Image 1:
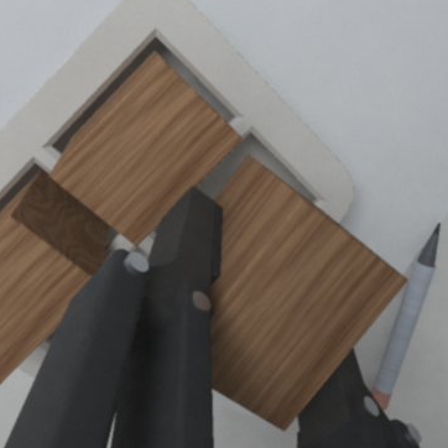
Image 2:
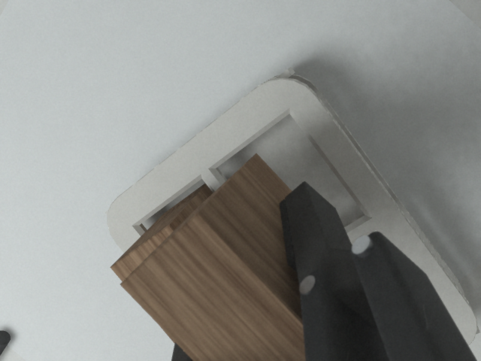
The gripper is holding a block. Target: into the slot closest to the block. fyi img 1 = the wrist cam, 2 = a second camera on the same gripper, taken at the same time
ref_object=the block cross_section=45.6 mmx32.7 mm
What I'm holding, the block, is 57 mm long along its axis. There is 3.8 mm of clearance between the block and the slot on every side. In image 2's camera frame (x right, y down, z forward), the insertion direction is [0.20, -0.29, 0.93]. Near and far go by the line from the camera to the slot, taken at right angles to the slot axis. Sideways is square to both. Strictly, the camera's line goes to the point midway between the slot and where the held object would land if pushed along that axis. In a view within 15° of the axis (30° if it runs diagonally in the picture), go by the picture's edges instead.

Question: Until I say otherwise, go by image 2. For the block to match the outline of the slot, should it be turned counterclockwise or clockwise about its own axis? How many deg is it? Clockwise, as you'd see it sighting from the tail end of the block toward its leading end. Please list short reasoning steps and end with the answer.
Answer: Across its leading end, its midline runs from [226, 182] to [309, 270]
Matched to the slot, that would run from [231, 178] to [304, 273]
So it's rolled about 7° counterclockwise
Answer: 7° clockwise

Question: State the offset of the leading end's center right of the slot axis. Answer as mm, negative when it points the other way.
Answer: -3.0

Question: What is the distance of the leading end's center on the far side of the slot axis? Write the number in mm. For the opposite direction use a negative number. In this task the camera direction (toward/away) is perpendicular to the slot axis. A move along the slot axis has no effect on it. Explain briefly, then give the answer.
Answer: Image 2: leading end at [268, 226], slot at [288, 192]
Image 1: leading end at [244, 237], slot at [238, 216]
Let g be the gap along the axis, d the offset away from image 2's camera, and s the offset to the right in image 2
s ≈ -3.0 mm
In image 2 it looks 14.0 mm out along the axis: 0.34 g + 0.94 d + 0.02 s = 14.0
In image 1 it looks 6.8 mm out along the axis: 0.4 g - 0.56 d + 0.72 s = 6.8
Solving: g = 28.8 mm, d = 4.6 mm
Answer: 4.6

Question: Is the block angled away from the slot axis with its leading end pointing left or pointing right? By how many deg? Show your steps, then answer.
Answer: Leading end at [268, 226]
50 mm back along its center line: [227, 300]
If it were straight, that would be at [240, 301]
The difference has a component of 12.0 px left
At about 3.79 px/mm, that's 12.0 / 3.79 = 3.2 mm
Its tail end leans asin(3.2 / 50) = 4° that way, so its leading end points right
Answer: 4° right
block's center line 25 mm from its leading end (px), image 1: [261, 266]
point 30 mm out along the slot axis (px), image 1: [256, 248]
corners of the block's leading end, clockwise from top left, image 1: [248, 155], [321, 211], [240, 314], [164, 264]
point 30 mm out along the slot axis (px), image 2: [279, 219]
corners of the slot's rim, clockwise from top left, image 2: [214, 169], [289, 114], [365, 216], [287, 263]
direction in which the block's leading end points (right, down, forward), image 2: [0.27, -0.30, 0.92]
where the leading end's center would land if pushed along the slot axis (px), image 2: [278, 199]
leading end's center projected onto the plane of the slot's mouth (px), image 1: [229, 208]

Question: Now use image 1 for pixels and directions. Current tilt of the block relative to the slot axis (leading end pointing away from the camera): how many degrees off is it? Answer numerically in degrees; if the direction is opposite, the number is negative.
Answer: 4

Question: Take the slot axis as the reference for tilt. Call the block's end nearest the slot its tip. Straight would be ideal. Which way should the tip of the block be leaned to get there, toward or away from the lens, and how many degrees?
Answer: Toward the lens, 4°
